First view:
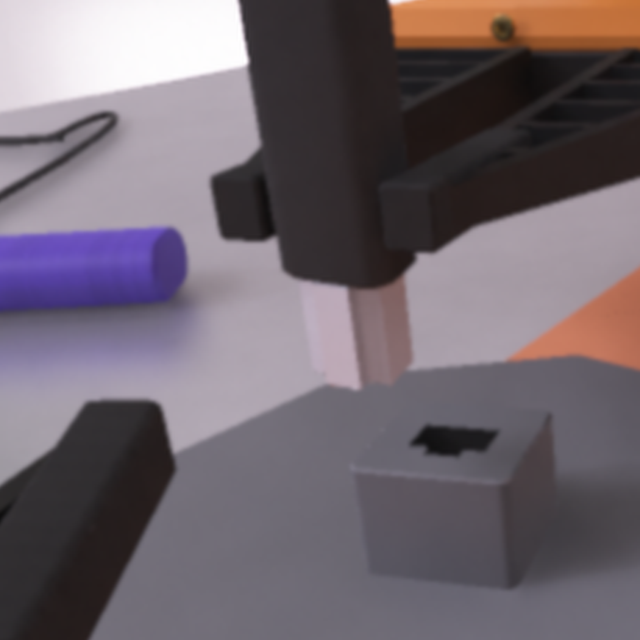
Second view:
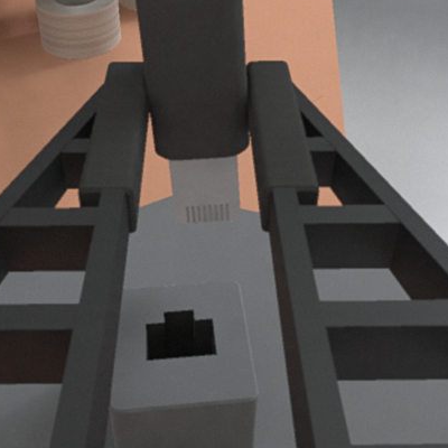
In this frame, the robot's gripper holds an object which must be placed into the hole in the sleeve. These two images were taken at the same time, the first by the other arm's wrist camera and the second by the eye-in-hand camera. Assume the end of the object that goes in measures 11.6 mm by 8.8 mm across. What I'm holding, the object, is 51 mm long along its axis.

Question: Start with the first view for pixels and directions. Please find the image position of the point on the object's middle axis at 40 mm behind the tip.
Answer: [323, 69]
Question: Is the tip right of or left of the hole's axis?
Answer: Left
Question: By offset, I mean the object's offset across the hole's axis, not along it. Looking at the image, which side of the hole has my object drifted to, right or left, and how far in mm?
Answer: Left, 11 mm
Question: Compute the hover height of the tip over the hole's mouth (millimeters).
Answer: 17 mm
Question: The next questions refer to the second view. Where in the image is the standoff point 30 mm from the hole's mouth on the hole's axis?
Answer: [176, 216]
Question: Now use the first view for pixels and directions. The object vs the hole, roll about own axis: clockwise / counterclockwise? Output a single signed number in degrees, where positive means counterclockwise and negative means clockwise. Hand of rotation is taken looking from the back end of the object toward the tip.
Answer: -5
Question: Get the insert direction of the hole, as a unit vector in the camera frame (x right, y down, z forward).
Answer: [0.04, 0.90, 0.43]
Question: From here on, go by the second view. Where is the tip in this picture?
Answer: [208, 211]
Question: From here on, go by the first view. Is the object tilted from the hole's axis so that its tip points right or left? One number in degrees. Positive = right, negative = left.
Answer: 0
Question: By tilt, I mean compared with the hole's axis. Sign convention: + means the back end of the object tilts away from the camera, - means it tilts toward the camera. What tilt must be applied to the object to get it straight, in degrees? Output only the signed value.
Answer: +7
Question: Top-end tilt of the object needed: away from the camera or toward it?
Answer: The top end needs tilting 7° away from the camera.
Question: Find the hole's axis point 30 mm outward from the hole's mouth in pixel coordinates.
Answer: [434, 245]
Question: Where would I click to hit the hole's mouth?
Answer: [454, 438]
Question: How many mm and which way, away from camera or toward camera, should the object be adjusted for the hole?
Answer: 10 mm away from the camera.
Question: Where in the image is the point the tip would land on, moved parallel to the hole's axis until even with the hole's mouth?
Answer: [379, 477]
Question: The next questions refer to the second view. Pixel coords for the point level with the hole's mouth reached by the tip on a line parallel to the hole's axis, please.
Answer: [208, 273]
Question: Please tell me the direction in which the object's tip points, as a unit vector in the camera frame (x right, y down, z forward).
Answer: [0.07, 0.90, 0.43]
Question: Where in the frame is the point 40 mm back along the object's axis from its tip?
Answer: [190, 3]
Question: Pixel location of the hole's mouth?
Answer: [180, 338]
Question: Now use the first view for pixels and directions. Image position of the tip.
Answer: [364, 367]
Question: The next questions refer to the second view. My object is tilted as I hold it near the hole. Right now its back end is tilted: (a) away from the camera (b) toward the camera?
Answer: a
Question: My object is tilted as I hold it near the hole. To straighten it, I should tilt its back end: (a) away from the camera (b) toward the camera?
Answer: b
